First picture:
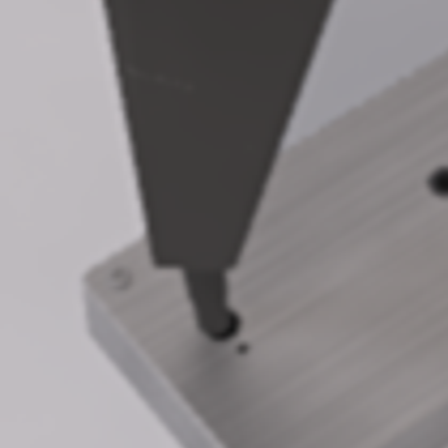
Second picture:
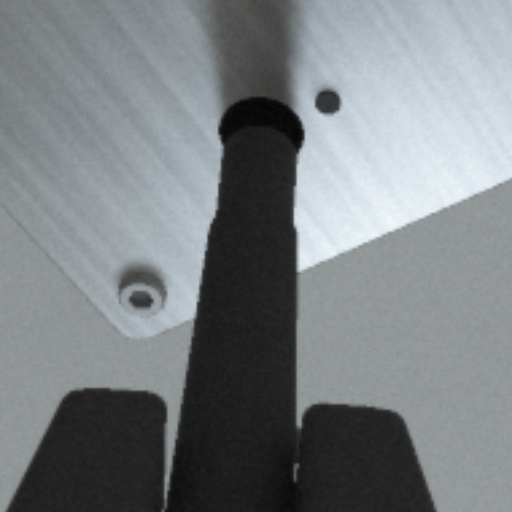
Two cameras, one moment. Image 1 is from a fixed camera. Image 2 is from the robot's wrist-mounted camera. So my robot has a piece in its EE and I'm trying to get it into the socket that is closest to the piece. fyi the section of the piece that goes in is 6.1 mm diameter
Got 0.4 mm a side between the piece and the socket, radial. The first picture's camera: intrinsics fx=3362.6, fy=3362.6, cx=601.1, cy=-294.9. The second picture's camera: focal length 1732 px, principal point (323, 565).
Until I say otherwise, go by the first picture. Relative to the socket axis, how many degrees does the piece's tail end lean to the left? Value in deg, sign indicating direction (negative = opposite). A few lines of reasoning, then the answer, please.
Tip at (213, 321)
10 mm back along its center line: (207, 289)
If it were straight, that would be at (211, 288)
The difference has a component of 3.8 px to the left
At about 5.98 px/mm, that's 3.8 / 5.98 = 0.6 mm
Its tail end leans asin(0.6 / 10) = 3° that way, so its tip points to the right
Answer: 3
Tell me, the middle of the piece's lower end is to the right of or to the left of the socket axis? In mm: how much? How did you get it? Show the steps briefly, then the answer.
Tip at (213, 321), socket at (221, 324)
Gap along the axis ≈ 1.0 mm
Pushed straight in, it lands at (214, 324)
Its miss has a component of 7.9 px to the left
Scale that way ≈ 5.89 px/mm
Offset = 7.9 / 5.89 = 1.3 mm
Answer: 1.3 mm left
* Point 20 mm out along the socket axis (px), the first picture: (217, 257)
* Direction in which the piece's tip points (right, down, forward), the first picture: [0.02, 0.67, 0.74]
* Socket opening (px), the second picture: (261, 133)
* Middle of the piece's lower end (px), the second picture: (260, 154)
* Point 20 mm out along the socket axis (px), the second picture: (240, 299)
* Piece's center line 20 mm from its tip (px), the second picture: (245, 335)
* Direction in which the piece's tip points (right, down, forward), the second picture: [0.03, -0.81, 0.59]
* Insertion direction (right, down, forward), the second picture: [0.06, -0.77, 0.64]
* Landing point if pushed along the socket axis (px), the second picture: (260, 147)
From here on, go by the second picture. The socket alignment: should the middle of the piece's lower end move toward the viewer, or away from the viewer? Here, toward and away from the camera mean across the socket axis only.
Toward
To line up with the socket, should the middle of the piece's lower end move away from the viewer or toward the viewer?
Toward
